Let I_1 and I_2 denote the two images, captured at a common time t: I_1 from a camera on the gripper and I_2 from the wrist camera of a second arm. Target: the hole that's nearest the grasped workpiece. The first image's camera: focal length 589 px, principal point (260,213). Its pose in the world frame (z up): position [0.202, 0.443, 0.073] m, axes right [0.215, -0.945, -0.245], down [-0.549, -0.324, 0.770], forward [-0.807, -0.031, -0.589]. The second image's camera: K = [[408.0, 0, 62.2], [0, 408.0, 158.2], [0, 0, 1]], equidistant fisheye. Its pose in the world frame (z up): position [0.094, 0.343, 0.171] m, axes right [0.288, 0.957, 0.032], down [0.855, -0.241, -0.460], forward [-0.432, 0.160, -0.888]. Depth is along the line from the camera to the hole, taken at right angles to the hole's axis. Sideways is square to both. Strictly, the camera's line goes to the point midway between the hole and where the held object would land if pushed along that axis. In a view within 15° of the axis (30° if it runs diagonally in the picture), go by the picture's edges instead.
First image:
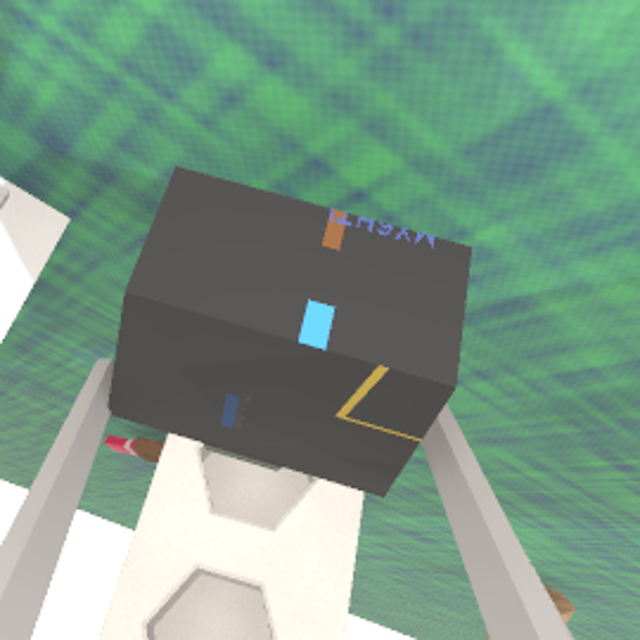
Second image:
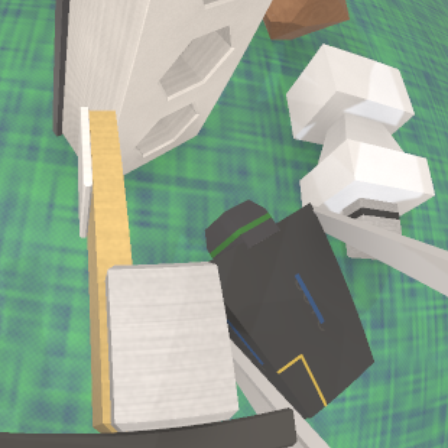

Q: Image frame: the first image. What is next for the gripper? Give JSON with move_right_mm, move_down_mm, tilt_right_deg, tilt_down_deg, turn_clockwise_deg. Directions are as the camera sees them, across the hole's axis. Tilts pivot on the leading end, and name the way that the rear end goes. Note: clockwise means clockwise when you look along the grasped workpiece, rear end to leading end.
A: {"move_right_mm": -0.3, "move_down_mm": 2.1, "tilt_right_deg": -4, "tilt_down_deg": -10, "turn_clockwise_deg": -1}
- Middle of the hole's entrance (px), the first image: (256,463)
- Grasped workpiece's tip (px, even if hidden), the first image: (256,401)
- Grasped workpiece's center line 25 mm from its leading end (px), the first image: (264,379)
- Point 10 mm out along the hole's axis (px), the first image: (255,453)
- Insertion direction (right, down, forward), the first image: [0.00, 0.61, 0.79]
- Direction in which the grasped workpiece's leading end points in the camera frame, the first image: [-0.07, 0.46, 0.89]
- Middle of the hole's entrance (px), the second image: (167,131)
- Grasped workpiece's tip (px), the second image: (228,218)
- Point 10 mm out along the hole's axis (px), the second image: (181,149)
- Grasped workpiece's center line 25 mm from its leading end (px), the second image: (261,269)
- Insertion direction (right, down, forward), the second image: [-0.49, -0.78, 0.39]
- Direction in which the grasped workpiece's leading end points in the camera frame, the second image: [-0.39, -0.74, 0.54]
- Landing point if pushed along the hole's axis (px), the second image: (166,133)
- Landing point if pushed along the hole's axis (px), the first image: (257,455)

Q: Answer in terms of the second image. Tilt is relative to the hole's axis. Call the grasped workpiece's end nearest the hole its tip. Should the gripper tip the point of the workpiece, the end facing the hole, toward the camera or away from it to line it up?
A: Toward the camera
